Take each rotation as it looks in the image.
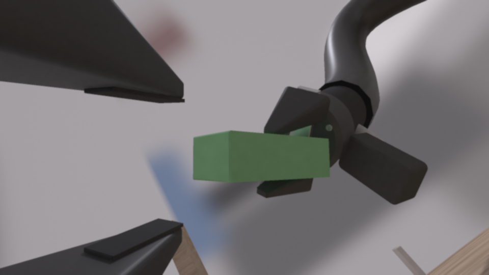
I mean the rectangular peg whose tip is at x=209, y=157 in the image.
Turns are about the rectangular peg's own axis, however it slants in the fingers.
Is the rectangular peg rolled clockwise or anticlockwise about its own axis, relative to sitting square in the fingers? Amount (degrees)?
29 degrees anticlockwise
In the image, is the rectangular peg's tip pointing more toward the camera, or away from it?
toward
